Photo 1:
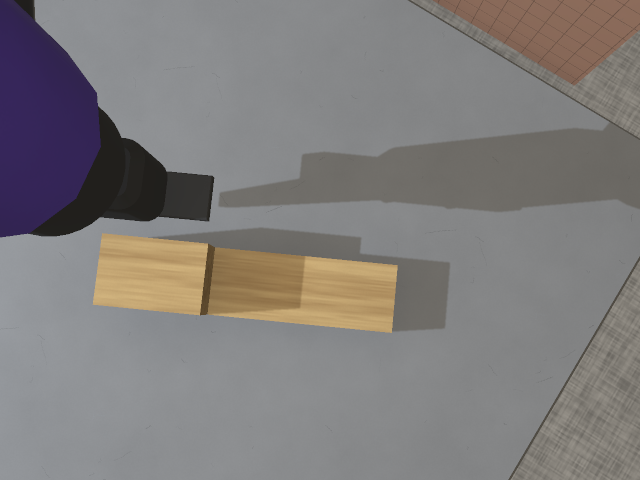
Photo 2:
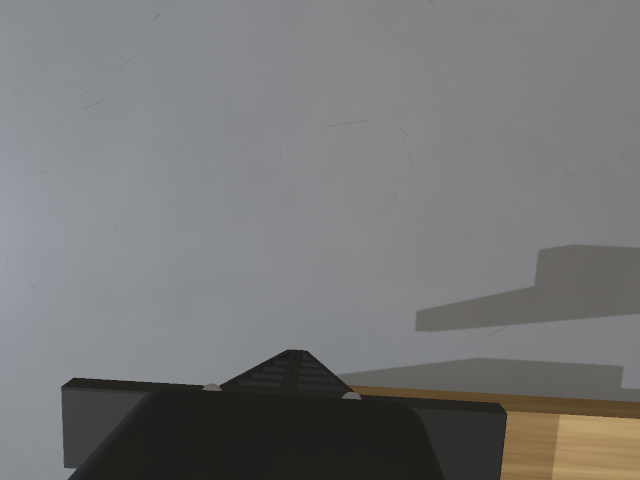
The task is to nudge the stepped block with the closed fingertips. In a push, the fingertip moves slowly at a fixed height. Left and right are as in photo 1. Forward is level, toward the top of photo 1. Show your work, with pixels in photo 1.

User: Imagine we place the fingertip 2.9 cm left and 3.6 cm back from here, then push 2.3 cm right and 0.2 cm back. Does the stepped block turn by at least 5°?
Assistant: Center of mass: (219, 281)
Path: (72, 267) to (114, 271)
The line of the push goes through the center of mass.
That leaves almost no lever to turn it.
Answer: No
